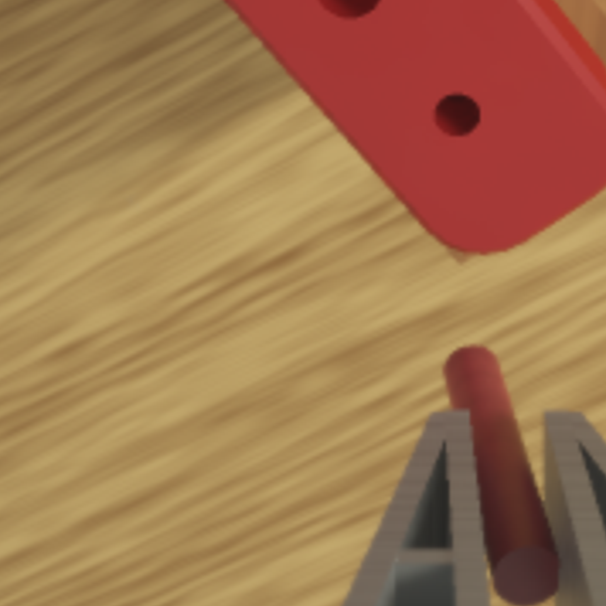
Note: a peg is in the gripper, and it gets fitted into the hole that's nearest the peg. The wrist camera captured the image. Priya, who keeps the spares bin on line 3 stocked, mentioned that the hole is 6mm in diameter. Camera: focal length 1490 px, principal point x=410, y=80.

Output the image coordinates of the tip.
x=471, y=370
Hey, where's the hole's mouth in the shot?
x=457, y=115
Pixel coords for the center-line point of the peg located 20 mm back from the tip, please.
x=504, y=491
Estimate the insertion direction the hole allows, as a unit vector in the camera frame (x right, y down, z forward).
[0.00, -0.40, 0.92]
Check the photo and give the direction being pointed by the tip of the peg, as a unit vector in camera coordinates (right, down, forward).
[-0.10, -0.32, 0.94]
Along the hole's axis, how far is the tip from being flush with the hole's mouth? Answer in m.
0.050 m
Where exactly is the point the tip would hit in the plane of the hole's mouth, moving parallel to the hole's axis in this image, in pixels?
x=458, y=142
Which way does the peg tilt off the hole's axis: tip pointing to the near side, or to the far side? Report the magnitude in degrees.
Far side, 4.3 deg
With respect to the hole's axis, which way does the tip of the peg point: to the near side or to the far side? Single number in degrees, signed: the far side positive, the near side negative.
4.3
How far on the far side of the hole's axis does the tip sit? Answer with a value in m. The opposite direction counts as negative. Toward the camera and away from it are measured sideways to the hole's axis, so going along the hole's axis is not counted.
0.004
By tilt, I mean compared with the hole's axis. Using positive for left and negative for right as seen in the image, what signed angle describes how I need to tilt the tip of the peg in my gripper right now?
-6.3°
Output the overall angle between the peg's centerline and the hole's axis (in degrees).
7.6 deg
